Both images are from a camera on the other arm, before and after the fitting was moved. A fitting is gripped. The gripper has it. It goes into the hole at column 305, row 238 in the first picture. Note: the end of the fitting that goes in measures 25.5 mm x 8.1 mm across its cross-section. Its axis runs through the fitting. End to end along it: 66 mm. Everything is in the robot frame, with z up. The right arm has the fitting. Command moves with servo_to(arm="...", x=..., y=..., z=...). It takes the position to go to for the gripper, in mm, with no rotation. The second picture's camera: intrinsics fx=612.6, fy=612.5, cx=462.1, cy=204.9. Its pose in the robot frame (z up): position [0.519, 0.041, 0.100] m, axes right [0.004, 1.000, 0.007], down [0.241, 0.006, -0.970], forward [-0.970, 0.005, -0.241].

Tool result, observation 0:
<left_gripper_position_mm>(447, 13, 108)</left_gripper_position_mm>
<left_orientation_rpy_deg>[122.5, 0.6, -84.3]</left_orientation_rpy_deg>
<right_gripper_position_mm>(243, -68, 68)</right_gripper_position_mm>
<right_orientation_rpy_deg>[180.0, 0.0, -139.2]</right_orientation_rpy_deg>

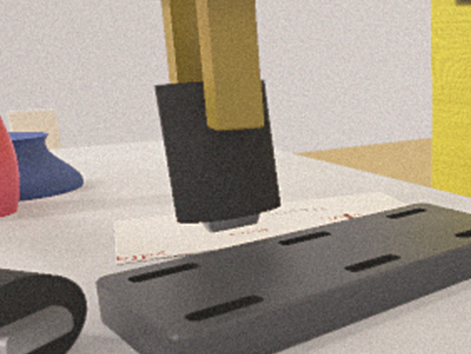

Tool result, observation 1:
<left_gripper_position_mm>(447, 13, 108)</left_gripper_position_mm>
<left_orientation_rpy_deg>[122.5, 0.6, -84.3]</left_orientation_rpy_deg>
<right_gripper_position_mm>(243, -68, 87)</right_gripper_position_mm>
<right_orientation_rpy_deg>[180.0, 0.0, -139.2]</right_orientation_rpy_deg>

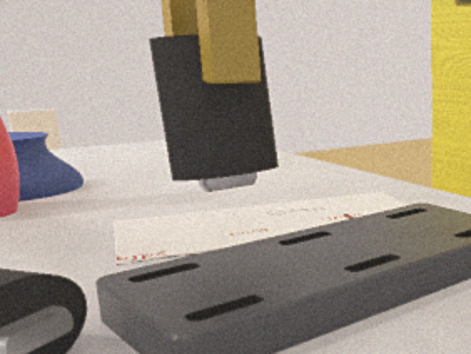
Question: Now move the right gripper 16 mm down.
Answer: servo_to(arm="right", x=243, y=-68, z=71)

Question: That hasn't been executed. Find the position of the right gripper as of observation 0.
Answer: (243, -68, 68)
